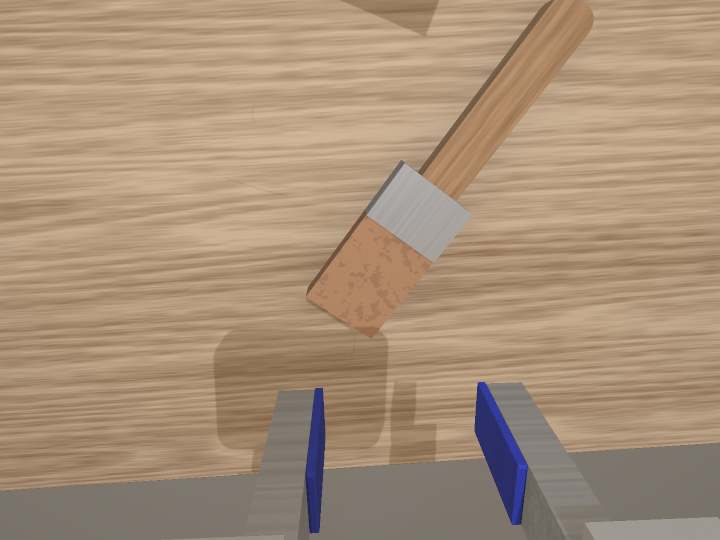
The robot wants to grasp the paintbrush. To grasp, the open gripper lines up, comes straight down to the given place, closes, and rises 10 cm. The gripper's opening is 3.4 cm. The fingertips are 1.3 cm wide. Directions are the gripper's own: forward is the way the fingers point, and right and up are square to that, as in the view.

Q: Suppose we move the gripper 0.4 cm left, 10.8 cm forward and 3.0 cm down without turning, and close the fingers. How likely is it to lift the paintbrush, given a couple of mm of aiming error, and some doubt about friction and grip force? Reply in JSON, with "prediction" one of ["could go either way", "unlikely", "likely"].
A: {"prediction": "unlikely"}
